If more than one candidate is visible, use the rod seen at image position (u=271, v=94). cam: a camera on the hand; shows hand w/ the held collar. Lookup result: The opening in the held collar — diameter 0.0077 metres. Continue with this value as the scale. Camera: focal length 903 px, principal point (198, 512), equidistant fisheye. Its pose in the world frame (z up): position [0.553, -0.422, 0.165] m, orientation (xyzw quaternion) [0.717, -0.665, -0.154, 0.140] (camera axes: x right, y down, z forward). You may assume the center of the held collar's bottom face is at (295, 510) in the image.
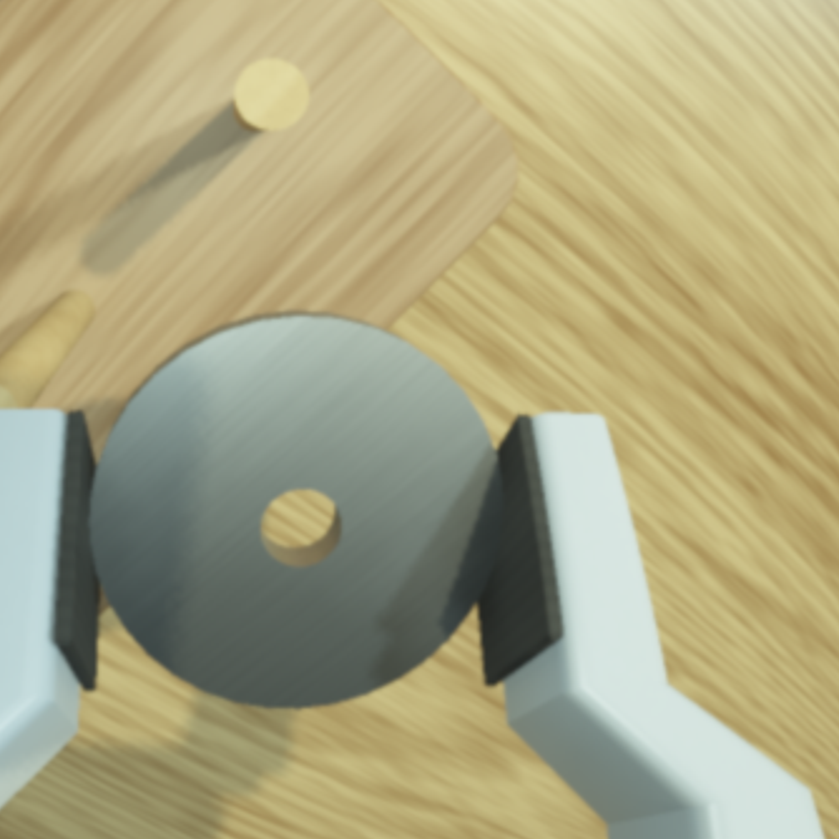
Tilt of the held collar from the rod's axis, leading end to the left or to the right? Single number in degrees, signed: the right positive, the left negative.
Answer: -2
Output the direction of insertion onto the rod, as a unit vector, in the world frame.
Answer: [0.00, 0.00, -1.00]
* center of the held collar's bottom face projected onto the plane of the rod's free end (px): (292, 491)
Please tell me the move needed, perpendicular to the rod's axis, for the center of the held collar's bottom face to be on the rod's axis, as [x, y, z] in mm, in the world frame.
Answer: [39.6, 5.7, 0.0]
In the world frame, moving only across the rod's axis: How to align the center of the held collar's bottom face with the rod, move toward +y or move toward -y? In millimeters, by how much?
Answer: 5.7 mm +y
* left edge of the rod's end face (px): (234, 93)
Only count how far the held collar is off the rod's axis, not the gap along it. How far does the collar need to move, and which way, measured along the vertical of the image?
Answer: 39.9 mm toward the top
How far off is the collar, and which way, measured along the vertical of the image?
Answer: 39.9 mm toward the bottom
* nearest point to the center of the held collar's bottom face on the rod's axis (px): (274, 91)
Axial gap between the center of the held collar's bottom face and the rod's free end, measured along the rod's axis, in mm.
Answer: Can't tell exactly when looking along the axis: probably 0 to 7 mm. A side view would help.
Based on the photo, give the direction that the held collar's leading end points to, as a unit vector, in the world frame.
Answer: [-0.08, 0.04, -1.00]
